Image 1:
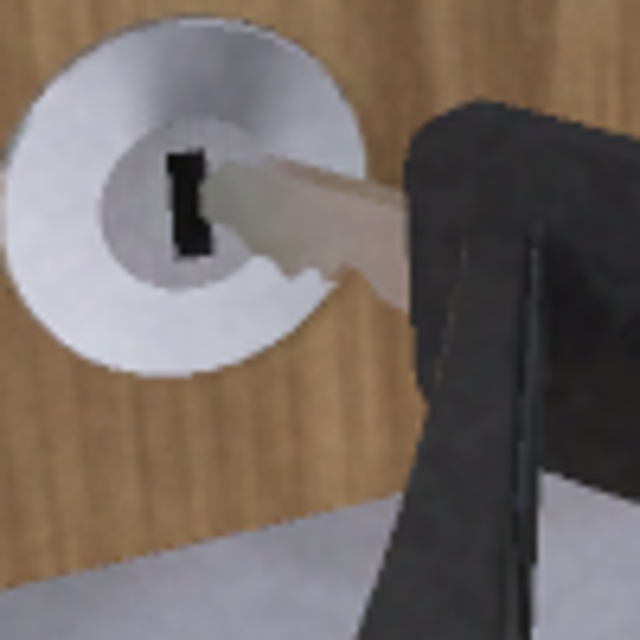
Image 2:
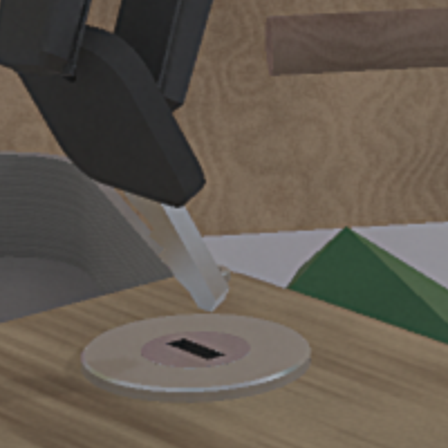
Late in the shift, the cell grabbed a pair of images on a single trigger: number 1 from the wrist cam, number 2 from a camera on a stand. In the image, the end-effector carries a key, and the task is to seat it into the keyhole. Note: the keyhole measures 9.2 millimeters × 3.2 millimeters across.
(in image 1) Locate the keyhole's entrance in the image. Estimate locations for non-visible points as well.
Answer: [190, 205]
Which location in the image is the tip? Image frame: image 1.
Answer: [213, 197]
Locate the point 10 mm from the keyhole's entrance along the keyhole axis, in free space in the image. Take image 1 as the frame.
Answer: [229, 252]
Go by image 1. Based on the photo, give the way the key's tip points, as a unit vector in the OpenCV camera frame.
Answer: [-0.83, -0.25, 0.51]
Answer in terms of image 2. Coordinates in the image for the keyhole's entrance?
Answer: [195, 349]
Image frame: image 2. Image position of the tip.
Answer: [211, 303]
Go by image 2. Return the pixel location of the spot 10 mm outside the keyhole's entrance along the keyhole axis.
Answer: [193, 277]
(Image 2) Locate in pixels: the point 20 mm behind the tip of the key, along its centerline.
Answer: [147, 189]
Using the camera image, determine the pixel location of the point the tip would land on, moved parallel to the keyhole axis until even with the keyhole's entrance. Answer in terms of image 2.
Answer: [213, 355]
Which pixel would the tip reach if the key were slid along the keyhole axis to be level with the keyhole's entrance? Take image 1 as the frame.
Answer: [185, 164]
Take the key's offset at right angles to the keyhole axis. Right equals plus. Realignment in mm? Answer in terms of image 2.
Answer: -2 mm
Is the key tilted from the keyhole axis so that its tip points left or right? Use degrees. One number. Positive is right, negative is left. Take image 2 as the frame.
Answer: 23
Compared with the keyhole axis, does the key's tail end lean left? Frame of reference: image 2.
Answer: yes
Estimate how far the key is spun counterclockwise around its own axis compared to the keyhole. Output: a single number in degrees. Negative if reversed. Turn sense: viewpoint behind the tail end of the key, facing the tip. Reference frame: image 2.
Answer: 0
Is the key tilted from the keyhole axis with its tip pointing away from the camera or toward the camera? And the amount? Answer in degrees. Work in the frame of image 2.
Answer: 19° away
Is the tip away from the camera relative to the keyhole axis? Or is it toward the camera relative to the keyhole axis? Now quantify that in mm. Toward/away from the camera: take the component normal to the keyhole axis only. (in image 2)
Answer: 3 mm toward
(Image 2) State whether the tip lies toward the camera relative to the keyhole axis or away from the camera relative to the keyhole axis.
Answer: toward
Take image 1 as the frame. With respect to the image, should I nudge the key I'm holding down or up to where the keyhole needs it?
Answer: down
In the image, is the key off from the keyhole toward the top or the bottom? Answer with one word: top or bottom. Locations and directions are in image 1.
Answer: top
